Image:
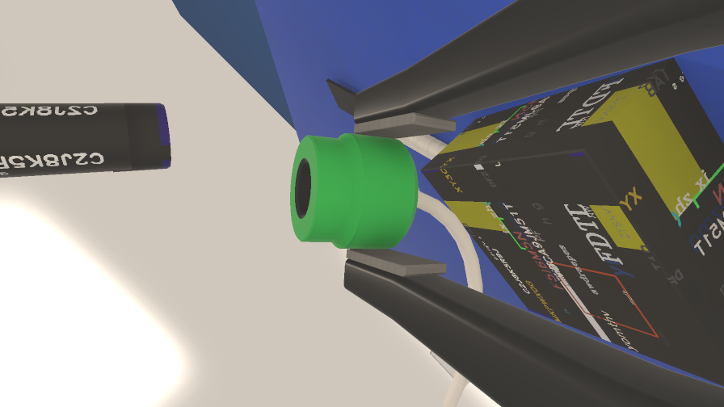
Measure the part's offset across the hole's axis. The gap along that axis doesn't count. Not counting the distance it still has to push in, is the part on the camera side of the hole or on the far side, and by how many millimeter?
On the camera side, 5.6 mm.
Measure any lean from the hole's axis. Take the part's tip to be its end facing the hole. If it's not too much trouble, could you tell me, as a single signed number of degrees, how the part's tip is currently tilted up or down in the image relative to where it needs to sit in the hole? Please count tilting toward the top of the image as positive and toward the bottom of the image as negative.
+8°
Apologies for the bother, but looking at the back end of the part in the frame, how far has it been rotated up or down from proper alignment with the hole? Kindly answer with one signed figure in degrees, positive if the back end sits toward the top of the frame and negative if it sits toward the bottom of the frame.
-8°
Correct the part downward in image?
Yes
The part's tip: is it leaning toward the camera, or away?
away
